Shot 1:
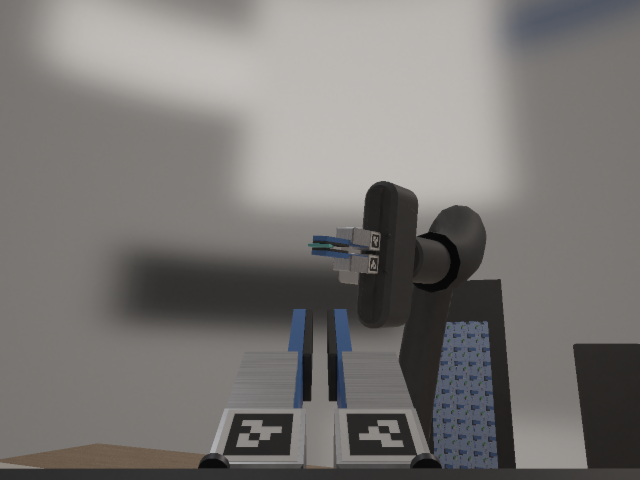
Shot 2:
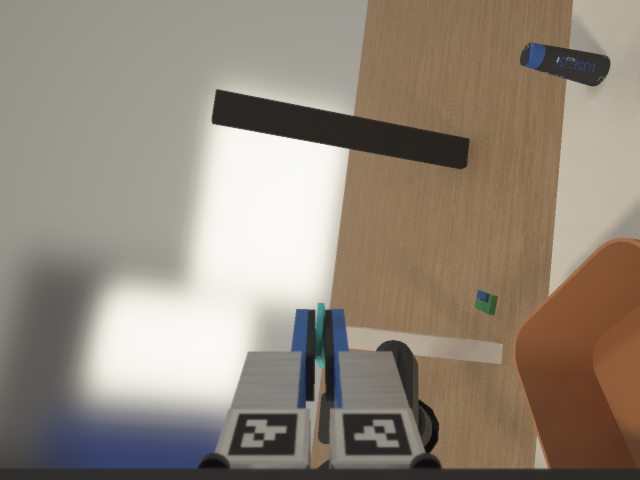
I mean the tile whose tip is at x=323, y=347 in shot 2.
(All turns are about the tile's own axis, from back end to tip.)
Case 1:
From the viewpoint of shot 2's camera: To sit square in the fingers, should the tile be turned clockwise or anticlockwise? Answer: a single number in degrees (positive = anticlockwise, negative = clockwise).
4
